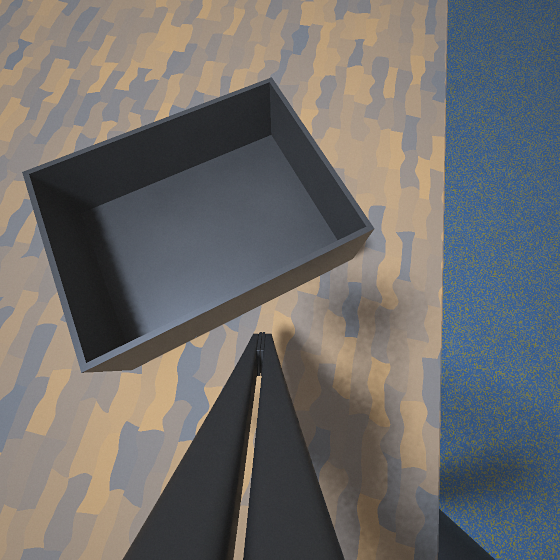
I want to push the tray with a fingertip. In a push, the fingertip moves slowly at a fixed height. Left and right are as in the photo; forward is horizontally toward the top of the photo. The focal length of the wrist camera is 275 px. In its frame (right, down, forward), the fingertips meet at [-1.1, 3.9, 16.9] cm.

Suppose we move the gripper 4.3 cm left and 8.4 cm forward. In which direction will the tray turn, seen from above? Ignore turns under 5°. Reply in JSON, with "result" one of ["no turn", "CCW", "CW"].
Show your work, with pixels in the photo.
The push goes from [262, 344] to [203, 220].
In the photo, it goes mostly up.
The center of mass is at [206, 225]. Projected to the push's height, it's at [195, 203].
The push's line passes through the center of mass.
Pushing up, through the center of mass, slides it with almost no turn.
Answer: {"result": "no turn"}
